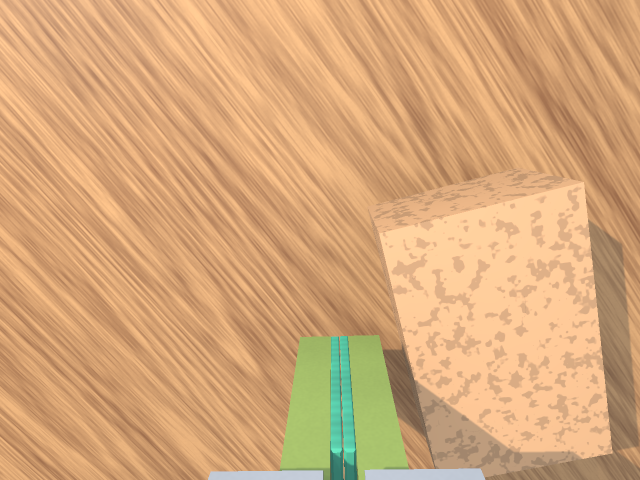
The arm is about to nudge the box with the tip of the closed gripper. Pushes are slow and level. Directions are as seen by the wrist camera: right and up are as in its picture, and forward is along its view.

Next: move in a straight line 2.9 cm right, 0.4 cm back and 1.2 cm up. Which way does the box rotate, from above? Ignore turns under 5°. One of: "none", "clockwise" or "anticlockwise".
clockwise

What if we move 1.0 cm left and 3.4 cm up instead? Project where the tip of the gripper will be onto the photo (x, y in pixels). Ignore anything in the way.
(305, 247)

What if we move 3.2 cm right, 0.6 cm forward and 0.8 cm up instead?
(440, 331)
